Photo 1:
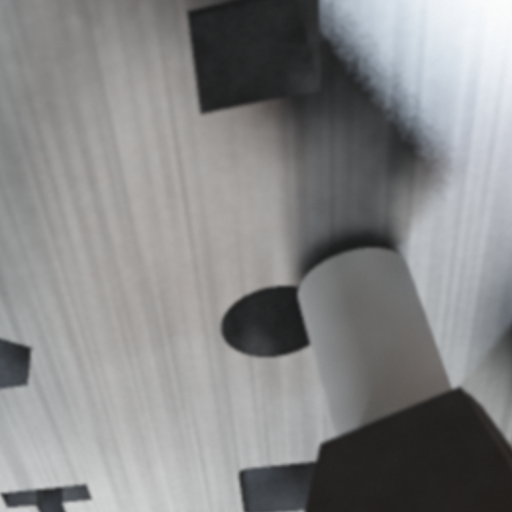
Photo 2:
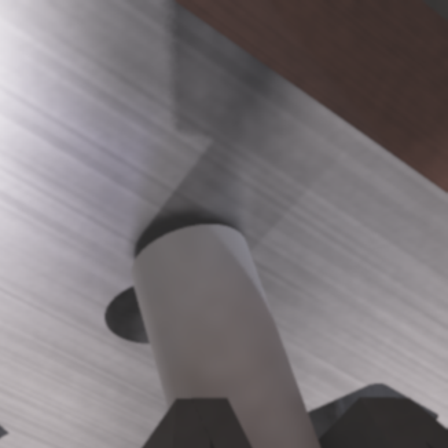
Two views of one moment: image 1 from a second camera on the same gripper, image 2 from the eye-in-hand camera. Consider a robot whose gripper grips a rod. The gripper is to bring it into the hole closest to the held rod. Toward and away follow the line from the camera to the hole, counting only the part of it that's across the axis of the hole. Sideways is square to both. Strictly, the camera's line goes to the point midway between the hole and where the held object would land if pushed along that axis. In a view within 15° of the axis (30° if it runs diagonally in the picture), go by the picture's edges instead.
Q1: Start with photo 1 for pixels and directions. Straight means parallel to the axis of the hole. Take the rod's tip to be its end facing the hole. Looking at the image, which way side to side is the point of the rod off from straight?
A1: Left

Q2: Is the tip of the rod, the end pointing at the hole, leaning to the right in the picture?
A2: No

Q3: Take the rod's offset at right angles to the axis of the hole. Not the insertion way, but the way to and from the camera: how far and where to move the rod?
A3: 3.8 mm farther from the camera

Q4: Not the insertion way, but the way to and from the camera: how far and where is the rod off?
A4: 3.8 mm too close to the camera

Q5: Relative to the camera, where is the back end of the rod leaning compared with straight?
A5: Away from the camera

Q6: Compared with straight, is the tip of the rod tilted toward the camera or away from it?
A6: The tip is tilted 7° toward the camera.

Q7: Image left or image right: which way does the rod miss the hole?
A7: Image right

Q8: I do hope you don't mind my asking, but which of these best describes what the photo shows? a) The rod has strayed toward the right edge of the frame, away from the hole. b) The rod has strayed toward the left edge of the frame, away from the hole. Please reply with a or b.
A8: a
